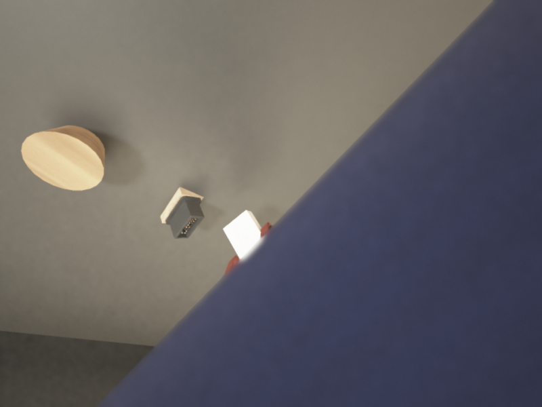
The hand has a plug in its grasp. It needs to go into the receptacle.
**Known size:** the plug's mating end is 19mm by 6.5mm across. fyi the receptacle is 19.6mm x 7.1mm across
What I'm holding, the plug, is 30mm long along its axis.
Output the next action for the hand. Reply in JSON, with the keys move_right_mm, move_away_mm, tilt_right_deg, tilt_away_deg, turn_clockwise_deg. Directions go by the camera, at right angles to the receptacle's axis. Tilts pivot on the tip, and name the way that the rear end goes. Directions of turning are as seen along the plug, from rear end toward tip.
{"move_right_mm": -28.4, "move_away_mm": 2.9, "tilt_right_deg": -5, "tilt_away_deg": -8, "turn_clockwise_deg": -16}
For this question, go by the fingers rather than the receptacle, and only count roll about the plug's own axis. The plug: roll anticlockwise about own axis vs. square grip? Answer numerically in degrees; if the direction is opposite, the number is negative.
+2
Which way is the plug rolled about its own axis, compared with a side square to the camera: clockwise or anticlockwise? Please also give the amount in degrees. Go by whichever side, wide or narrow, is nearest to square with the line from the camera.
anticlockwise, 21 degrees
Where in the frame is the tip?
[237, 219]
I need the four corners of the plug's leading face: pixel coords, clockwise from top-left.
[223, 228], [246, 209], [250, 211], [228, 229]
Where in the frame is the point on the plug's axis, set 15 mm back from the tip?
[249, 240]
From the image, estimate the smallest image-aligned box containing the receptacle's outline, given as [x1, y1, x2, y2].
[177, 217, 202, 237]
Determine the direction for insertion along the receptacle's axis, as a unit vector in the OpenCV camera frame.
[-0.44, -0.75, 0.50]
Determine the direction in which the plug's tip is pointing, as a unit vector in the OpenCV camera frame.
[-0.52, -0.77, 0.36]
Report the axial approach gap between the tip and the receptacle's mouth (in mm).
9.6 mm
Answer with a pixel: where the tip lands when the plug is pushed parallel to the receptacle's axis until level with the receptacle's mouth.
[231, 208]
